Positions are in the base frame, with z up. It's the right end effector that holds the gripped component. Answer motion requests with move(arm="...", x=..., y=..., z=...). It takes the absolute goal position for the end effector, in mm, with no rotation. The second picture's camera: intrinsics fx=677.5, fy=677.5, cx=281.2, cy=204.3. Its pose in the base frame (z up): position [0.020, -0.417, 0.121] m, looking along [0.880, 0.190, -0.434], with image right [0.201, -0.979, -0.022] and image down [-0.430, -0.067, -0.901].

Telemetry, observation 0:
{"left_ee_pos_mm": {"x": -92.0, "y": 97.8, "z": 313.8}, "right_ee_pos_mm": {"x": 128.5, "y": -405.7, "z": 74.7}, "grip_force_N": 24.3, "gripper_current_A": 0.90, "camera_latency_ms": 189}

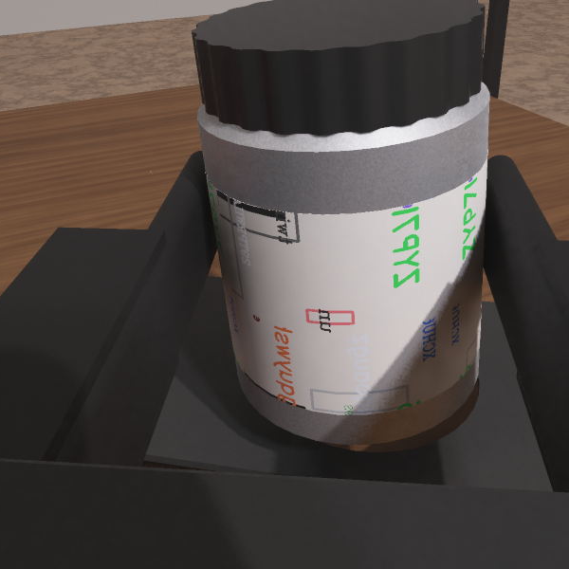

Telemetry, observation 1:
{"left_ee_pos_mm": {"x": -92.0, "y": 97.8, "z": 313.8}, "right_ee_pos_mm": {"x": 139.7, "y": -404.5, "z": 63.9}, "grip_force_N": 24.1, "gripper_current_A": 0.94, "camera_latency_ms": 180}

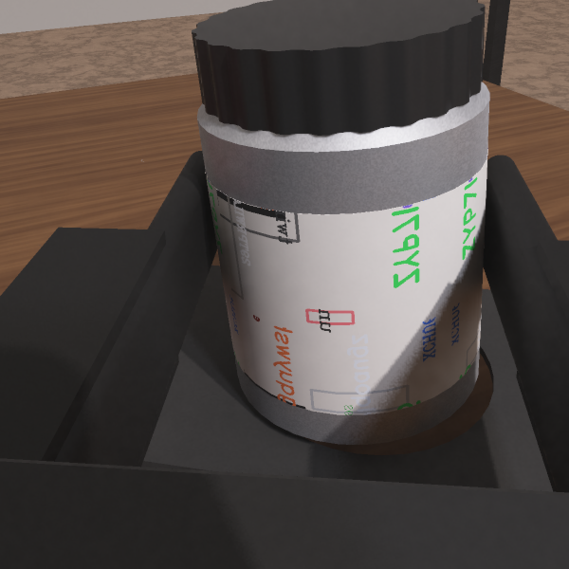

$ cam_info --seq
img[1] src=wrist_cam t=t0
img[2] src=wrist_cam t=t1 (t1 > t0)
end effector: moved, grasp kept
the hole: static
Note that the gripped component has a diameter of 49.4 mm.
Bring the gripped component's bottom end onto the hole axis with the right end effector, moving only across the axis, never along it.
move(arm="right", x=142.1, y=-407.1, z=63.9)
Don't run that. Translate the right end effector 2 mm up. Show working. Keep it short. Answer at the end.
Now at {"x": 139.7, "y": -404.5, "z": 63.9}
Move by {"x": 0.0, "y": 0.0, "z": 2.0}
x: 139.7 + 0.0 = 139.7
y: -404.5 + 0.0 = -404.5
z: 63.9 + 2.0 = 65.9
Answer: move(arm="right", x=139.7, y=-404.5, z=65.9)
